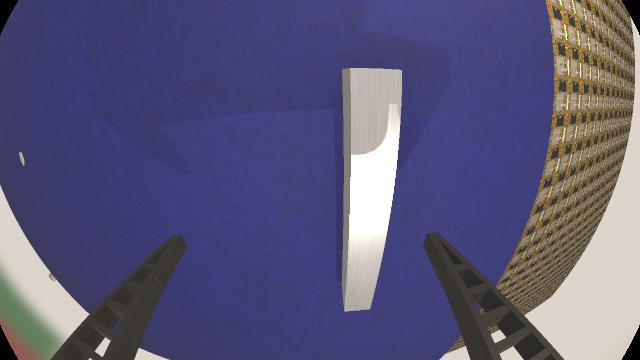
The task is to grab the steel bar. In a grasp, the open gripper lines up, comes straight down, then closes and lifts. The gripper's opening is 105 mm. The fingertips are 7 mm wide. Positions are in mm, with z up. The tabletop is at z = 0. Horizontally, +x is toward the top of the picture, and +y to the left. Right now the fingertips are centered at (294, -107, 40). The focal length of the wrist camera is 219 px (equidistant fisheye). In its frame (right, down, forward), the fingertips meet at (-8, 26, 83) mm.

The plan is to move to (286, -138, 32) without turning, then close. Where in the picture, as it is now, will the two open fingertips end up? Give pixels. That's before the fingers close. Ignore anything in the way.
(255, 247) and (465, 235)

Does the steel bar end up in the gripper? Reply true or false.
false

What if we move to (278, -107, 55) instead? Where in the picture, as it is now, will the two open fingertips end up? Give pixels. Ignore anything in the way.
(185, 288) and (424, 290)

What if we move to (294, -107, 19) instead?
(202, 214) and (409, 211)

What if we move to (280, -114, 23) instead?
(218, 241) and (417, 238)

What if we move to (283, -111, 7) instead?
(223, 218) and (405, 215)

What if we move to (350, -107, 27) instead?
(164, 109) and (440, 98)

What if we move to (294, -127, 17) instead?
(238, 214) and (441, 207)

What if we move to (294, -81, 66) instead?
(119, 272) and (380, 300)
